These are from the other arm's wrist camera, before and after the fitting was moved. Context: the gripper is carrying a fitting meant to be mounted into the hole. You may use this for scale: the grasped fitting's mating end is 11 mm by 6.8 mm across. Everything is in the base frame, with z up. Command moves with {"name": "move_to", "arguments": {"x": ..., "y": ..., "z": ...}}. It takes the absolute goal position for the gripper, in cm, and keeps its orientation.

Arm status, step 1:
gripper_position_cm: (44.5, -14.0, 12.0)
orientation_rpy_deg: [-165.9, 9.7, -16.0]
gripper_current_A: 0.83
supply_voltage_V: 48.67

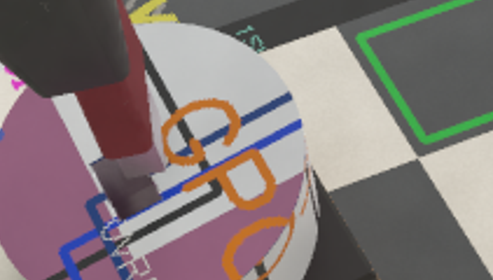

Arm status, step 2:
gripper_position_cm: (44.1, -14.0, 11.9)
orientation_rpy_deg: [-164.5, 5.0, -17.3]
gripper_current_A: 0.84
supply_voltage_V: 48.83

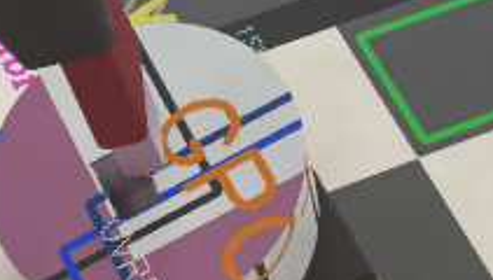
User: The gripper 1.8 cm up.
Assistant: {"name": "move_to", "arguments": {"x": 44.1, "y": -14.0, "z": 13.7}}
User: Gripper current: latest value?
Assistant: 0.84 A
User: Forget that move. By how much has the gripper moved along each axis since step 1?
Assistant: (-0.4, 0.0, -0.1)
